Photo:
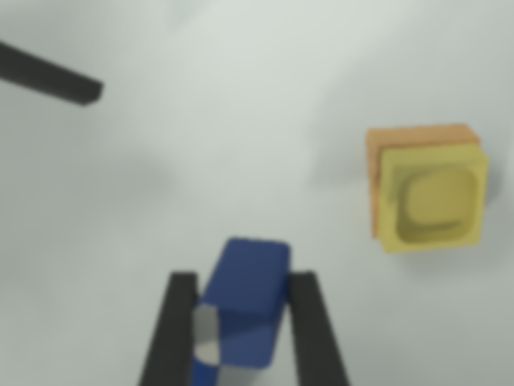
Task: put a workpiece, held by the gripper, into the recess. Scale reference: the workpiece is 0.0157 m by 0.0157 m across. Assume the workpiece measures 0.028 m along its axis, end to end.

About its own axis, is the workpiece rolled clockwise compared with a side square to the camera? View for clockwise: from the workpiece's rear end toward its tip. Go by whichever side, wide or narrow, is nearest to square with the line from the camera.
No

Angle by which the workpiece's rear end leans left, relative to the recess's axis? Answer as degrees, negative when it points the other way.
12
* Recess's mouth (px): [437, 207]
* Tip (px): [258, 265]
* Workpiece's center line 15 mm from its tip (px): [245, 302]
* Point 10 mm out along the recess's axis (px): [448, 224]
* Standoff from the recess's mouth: 13 mm
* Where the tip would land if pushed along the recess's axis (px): [257, 238]
